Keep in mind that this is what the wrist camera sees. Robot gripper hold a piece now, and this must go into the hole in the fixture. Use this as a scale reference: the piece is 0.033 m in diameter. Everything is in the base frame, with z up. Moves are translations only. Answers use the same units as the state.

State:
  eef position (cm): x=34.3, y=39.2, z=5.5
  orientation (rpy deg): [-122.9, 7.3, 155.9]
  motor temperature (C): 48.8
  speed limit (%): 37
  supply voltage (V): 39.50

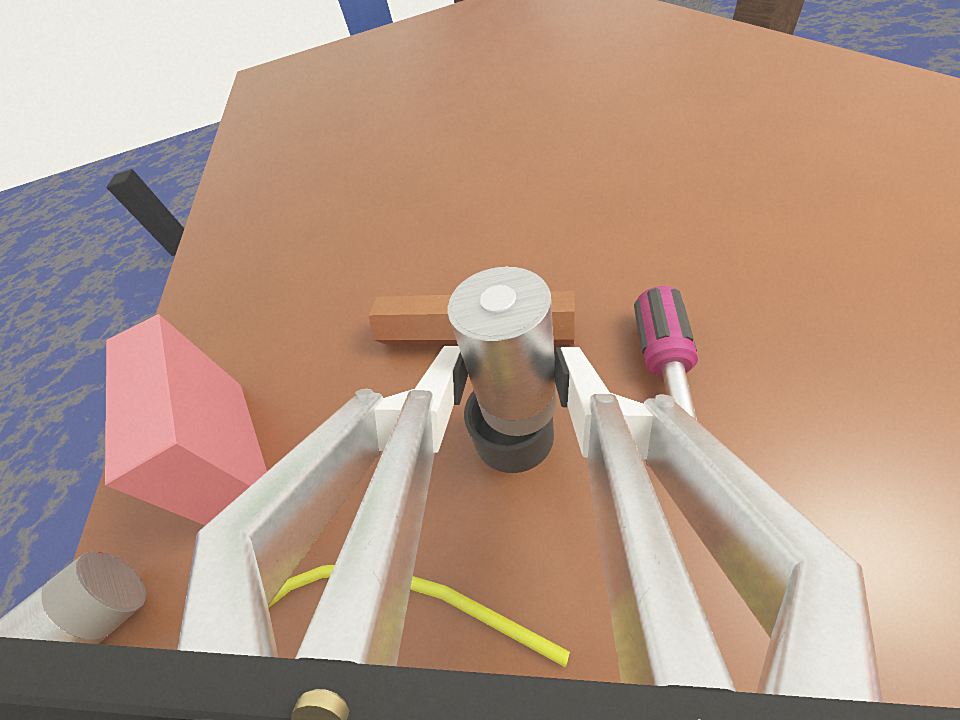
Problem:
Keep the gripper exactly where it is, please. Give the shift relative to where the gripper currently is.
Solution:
x=0.0, y=0.0, z=0.0
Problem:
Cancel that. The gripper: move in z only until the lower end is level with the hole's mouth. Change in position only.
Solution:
x=0.0, y=0.0, z=-0.7
